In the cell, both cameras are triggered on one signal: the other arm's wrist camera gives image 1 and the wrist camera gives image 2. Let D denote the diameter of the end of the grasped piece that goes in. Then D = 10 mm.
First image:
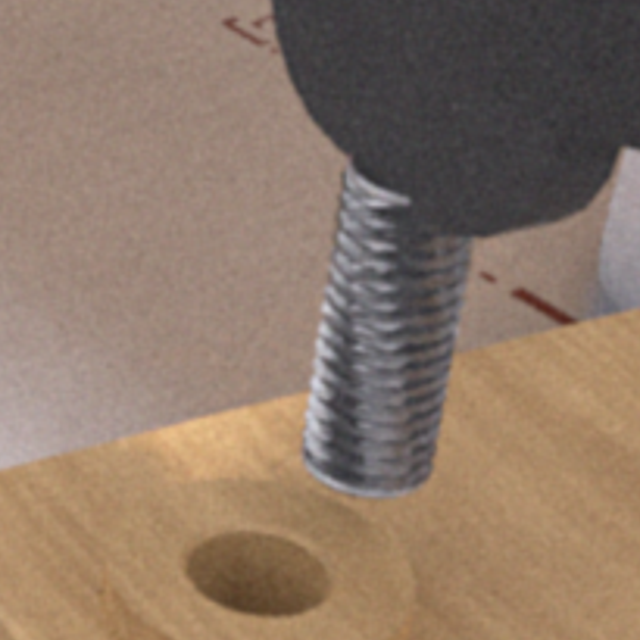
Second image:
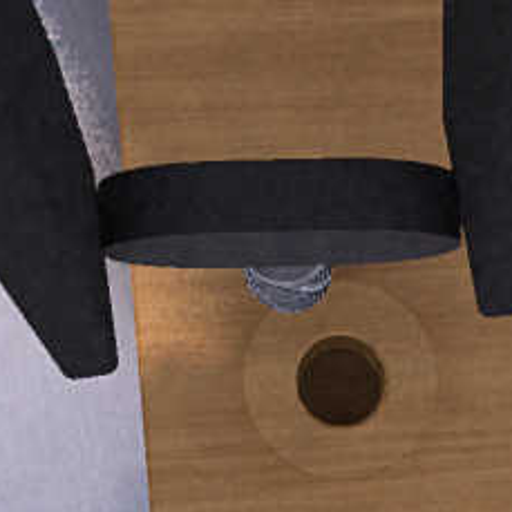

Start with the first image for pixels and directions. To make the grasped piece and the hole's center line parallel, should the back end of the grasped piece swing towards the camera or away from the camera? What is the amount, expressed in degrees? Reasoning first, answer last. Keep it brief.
Tip at (365, 464)
30 mm back along its center line: (424, 116)
If it were straight, that would be at (424, 116)
The difference has a component of 0.0 px towards the camera
At about 6.65 px/mm, that's 0.0 / 6.65 = 0.0 mm
Its back end leans asin(0.0 / 30) = 0° that way
Answer: 0°
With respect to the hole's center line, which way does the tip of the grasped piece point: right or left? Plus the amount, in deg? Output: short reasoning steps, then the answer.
Tip at (365, 464)
30 mm back along its center line: (424, 116)
If it were straight, that would be at (424, 116)
The difference has a component of 0.0 px right
At about 14.79 px/mm, that's 0.0 / 14.79 = 0.0 mm
Its back end leans asin(0.0 / 30) = 0° that way
Answer: 0°
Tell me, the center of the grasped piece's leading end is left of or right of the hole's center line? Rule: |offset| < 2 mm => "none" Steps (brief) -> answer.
Tip at (365, 464), hole at (258, 568)
Gap along the axis ≈ 2.6 mm
Pushed straight in, it lands at (360, 491)
Its miss has a component of 88.5 px right
Scale that way ≈ 13.83 px/mm
Offset = 88.5 / 13.83 = 6.4 mm
Answer: right
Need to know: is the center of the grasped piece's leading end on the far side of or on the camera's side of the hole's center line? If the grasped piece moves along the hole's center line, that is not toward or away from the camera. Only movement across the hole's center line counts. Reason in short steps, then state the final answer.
Tip at (365, 464), hole at (258, 568)
Gap along the axis ≈ 2.6 mm
Pushed straight in, it lands at (360, 491)
Its miss has a component of 93.0 px away from the camera
Scale that way ≈ 7.91 px/mm
Offset = 93.0 / 7.91 = 11.8 mm
Answer: far side
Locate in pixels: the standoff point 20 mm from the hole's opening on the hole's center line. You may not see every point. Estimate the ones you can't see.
(292, 339)
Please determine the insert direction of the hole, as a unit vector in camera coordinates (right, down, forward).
[0.00, 0.86, 0.52]
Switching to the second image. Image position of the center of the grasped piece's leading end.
(288, 268)
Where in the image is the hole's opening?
(340, 380)
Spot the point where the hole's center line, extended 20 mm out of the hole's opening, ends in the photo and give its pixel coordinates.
(342, 367)
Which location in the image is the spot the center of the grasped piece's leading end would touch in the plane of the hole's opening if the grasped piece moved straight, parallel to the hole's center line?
(289, 271)
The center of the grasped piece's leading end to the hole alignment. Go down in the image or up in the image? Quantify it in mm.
down, 12.1 mm
